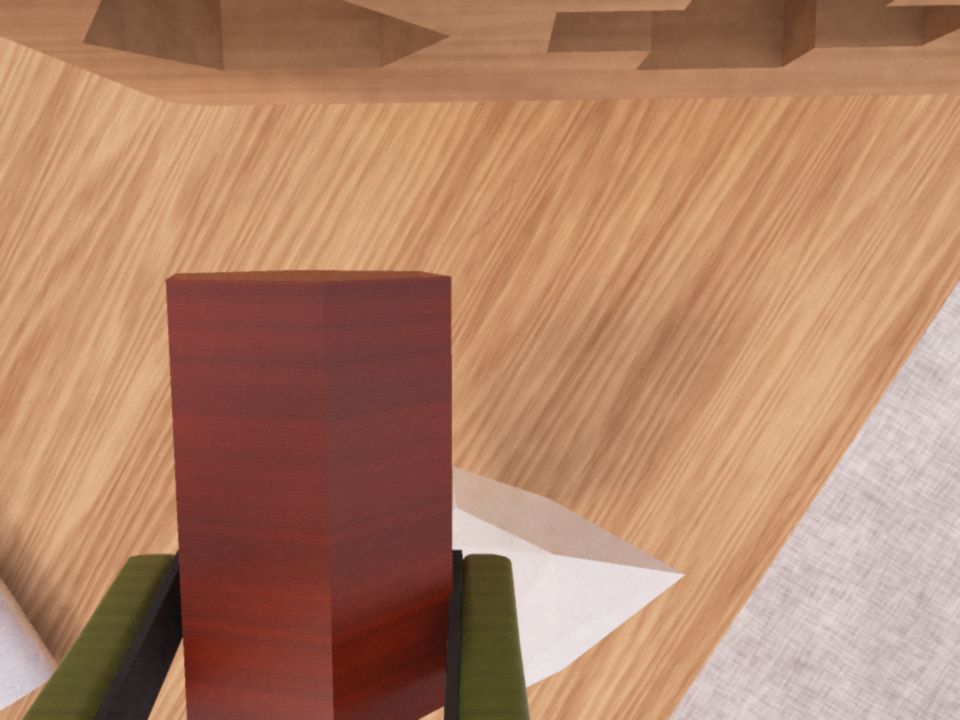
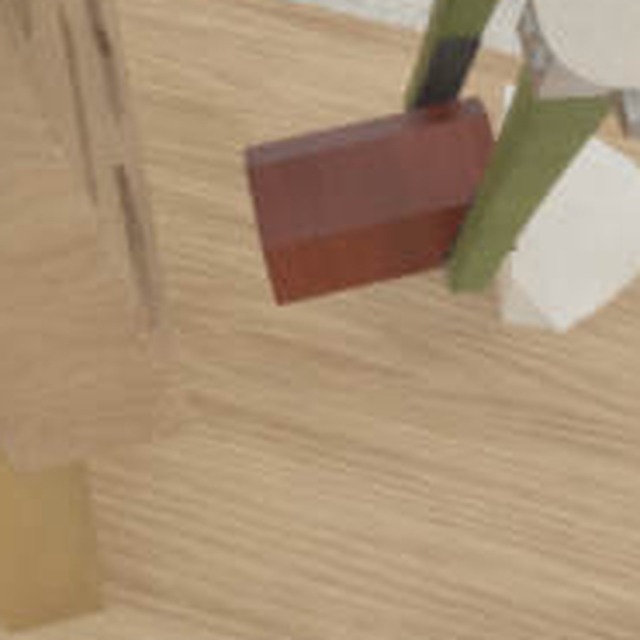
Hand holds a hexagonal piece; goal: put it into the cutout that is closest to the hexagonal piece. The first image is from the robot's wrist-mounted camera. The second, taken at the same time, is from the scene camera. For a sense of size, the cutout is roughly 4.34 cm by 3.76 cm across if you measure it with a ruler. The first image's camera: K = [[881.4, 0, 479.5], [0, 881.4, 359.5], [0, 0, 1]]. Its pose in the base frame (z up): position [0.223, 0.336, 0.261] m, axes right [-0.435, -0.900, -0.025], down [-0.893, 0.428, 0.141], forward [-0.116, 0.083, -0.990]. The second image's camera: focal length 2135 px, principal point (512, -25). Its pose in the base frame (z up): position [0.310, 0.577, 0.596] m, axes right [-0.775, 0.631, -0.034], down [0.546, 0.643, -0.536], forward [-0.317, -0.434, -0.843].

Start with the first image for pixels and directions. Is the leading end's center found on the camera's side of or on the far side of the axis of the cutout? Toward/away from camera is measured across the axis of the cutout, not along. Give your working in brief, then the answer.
The first image: leading end at (307, 274), cutout at (265, 39)
The second image: leading end at (260, 226), cutout at (137, 245)
Let g be the gap along the axis, d the offset away from the first image's camera, and s the offset to the right in the first image
s ≈ 3.9 mm
In the first image it looks 28.9 mm out along the axis: 0.98 g + 0.2 d = 28.9
In the second image it looks 2.3 mm across the axis (down is positive): 0.65 d - 0.76 s = 2.3
Solving: g = 27.8 mm, d = 8.1 mm
So: Far side

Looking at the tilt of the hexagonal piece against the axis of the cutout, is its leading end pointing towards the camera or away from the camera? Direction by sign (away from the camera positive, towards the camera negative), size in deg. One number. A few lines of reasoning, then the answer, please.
If it were straight, the hexagonal piece would be seen about 92° from end-on
It's seen about 92° from end-on
Its back end leans 92 - 92 = 0°
So: 0

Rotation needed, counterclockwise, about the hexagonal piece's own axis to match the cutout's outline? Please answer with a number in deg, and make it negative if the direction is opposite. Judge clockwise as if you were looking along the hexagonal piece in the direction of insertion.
-13

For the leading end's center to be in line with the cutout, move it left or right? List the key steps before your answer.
Leading end at (307, 274), cutout at (265, 39)
Gap along the axis ≈ 27.9 mm
Pushed straight in, it lands at (299, 54)
Its miss has a component of 32.8 px right
Scale that way ≈ 8.39 px/mm
Offset = 32.8 / 8.39 = 3.9 mm
So: Left

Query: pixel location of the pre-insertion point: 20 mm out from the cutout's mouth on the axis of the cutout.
(273, 212)

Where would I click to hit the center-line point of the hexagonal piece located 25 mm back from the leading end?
(312, 460)

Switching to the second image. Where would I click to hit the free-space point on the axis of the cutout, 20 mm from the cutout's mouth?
(223, 224)

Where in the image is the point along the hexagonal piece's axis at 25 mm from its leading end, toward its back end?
(364, 202)

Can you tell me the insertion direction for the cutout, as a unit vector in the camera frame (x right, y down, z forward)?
[-0.97, 0.22, -0.10]

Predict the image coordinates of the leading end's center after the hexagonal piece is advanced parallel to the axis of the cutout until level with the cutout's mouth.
(142, 254)
